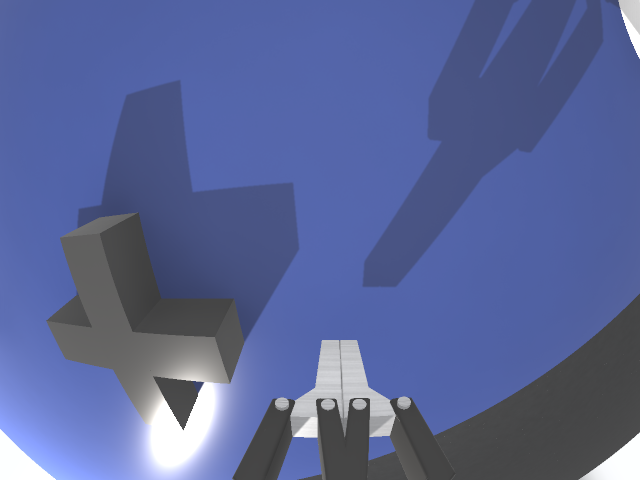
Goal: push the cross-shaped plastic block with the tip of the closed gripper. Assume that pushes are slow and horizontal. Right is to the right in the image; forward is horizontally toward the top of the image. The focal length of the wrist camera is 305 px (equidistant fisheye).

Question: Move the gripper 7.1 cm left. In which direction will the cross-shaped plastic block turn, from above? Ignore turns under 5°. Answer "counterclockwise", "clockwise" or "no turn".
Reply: no turn

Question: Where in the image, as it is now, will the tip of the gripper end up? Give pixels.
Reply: (188, 343)
